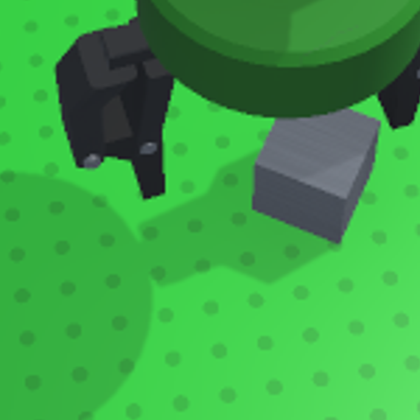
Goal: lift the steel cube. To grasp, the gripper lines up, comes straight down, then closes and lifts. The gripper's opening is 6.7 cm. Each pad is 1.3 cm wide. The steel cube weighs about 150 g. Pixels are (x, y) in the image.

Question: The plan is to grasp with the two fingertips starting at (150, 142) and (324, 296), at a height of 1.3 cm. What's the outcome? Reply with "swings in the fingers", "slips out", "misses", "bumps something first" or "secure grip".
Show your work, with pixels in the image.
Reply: Way in: clear.
Between the pads: nothing. They close 0.4 cm to the side of it.
Answer: misses
